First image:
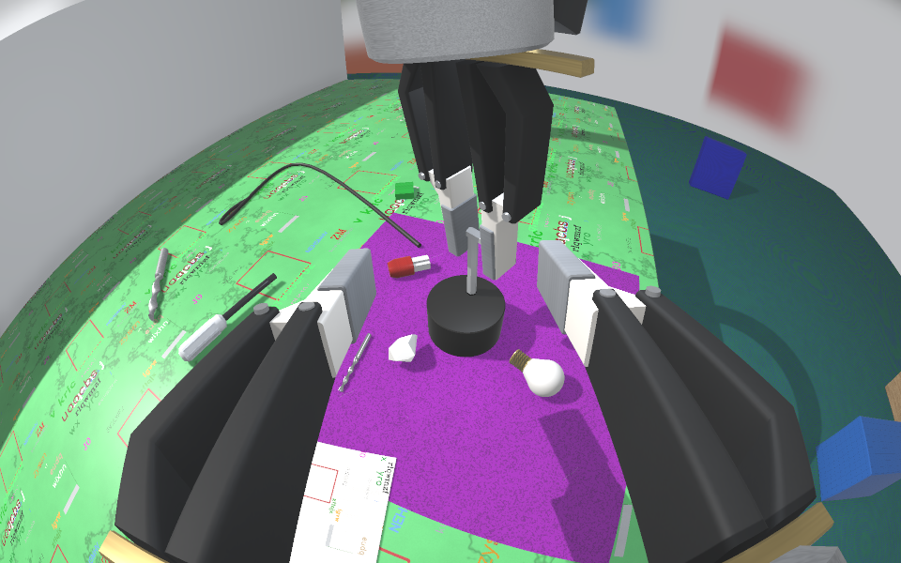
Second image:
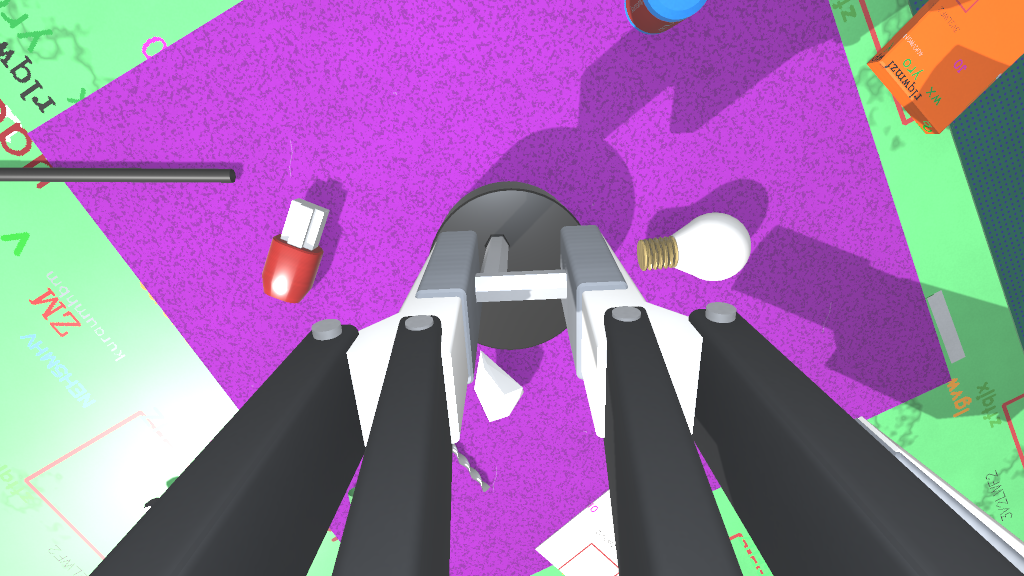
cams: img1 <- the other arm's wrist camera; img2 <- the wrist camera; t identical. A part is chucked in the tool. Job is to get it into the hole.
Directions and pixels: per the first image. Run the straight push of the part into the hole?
Not yet. Turn the part 3° clockwise, as seen from its tail end. Then push it straight in.
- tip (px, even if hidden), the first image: (471, 291)
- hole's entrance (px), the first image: (471, 291)
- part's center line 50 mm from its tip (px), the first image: (473, 234)
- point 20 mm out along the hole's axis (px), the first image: (472, 271)
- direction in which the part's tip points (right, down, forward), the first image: [0.02, 0.74, 0.68]
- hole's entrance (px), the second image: (497, 245)
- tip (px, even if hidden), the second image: (497, 245)
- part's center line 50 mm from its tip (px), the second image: (491, 286)
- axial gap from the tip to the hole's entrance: 0.3 mm
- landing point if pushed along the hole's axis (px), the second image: (497, 245)
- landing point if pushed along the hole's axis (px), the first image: (471, 291)
